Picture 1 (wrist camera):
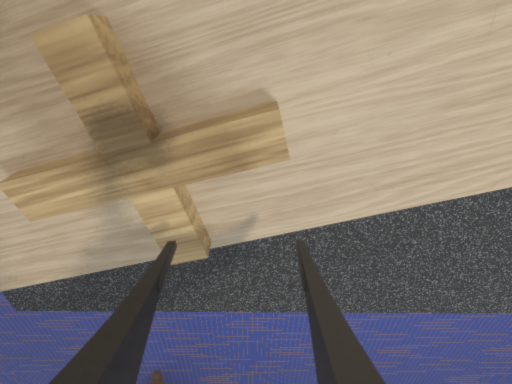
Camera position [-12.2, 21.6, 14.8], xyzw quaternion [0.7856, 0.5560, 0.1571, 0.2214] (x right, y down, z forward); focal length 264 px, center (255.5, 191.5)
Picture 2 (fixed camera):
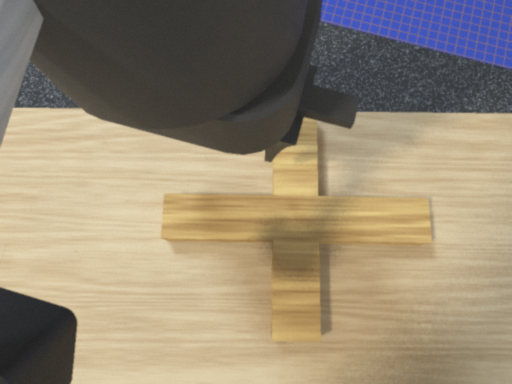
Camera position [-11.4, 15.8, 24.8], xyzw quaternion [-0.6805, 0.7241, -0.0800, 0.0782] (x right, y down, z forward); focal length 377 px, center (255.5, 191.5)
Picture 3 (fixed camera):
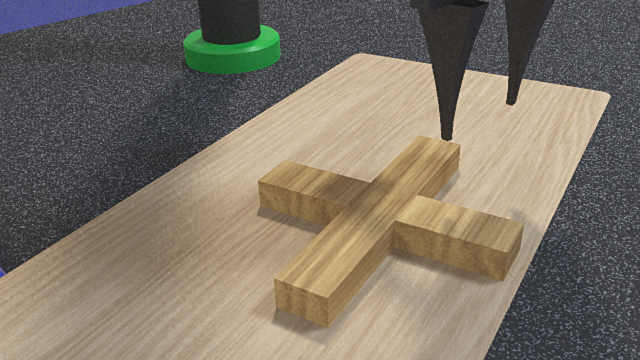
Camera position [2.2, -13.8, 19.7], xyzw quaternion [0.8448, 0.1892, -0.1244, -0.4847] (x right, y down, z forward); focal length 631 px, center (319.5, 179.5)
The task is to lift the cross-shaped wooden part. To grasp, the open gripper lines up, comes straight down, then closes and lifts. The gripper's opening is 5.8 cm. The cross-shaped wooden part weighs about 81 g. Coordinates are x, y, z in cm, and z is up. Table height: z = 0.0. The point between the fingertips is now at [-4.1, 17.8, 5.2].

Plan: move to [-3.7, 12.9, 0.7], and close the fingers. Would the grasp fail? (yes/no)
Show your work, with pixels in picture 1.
Open fingertips: [131, 220] and [217, 220]
Their height above the table: 0.7 cm
Way in: clear.
The fingers overlap it by 1.0 cm from their tips.
Width at the pads: 2.9 cm
Once gripped, the pads press on it about 15° from head-on.
Weight: about 81 g
Center of mass: [144, 165], 4.2 cm horizontally from the middle of where it's gripped
The pads can hold that.
Answer: no

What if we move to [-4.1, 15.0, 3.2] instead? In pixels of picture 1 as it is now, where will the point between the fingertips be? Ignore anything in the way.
[193, 231]

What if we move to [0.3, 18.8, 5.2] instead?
[282, 294]

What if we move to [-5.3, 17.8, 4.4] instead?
[228, 216]

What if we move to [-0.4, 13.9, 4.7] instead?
[200, 297]
